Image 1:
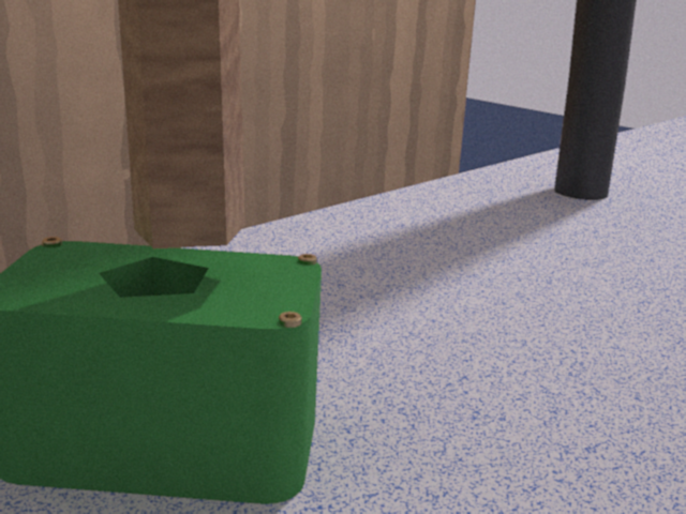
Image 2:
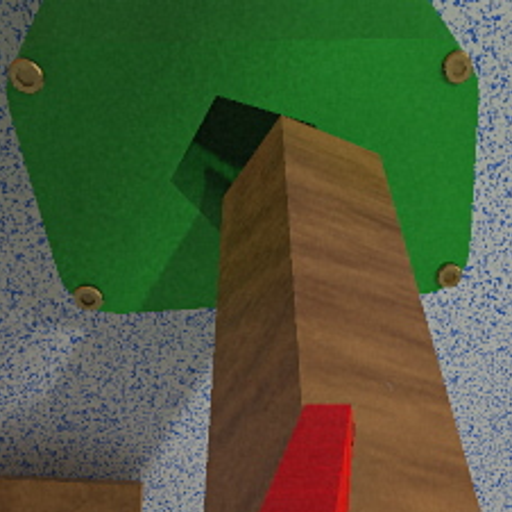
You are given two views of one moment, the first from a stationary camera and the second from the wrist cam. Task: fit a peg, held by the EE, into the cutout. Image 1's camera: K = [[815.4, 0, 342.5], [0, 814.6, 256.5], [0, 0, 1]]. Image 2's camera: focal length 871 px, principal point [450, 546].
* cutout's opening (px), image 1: [155, 276]
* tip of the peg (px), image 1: [190, 232]
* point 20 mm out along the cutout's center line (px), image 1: [153, 217]
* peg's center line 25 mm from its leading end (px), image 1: [186, 154]
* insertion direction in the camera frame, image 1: [-0.05, 0.94, 0.35]
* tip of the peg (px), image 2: [309, 201]
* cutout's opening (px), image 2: [253, 177]
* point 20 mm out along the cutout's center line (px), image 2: [257, 215]
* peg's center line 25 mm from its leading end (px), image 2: [315, 252]
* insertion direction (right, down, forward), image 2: [-0.20, -0.70, 0.69]
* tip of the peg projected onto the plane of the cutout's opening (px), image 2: [303, 172]
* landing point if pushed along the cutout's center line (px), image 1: [191, 278]

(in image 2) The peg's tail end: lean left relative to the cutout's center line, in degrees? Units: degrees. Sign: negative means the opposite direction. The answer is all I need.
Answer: 2

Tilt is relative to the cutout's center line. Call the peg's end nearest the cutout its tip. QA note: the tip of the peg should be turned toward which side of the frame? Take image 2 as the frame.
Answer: Left

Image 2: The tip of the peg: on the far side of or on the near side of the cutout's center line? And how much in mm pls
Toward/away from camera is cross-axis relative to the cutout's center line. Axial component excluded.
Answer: 0 mm

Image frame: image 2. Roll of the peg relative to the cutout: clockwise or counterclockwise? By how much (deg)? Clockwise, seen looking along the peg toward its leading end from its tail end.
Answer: 5° clockwise

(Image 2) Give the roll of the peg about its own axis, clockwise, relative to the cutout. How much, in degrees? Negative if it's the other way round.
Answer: 5

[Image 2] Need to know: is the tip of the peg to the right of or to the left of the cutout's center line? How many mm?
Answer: 11 mm right

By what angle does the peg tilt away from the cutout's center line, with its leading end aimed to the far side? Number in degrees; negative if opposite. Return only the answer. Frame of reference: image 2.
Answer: 2

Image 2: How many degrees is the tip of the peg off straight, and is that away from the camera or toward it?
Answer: 2°, away from the camera
